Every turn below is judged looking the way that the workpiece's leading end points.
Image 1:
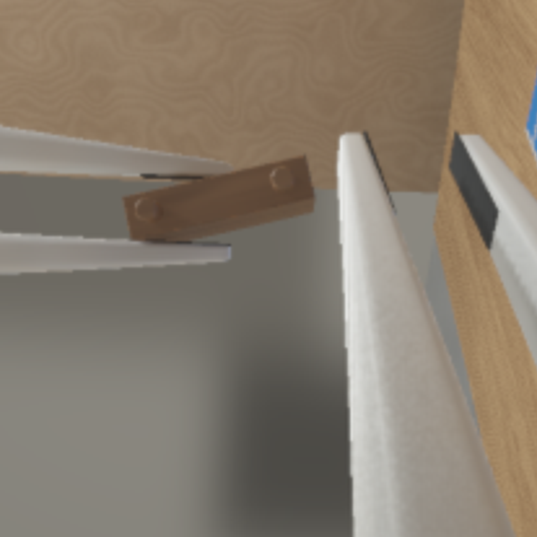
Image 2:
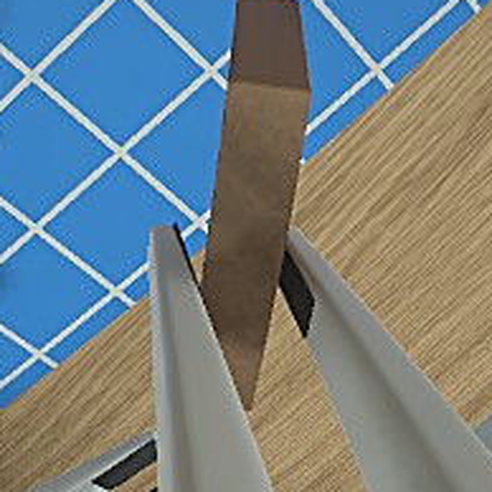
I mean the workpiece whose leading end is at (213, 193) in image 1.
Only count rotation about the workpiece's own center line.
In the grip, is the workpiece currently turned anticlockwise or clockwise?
clockwise
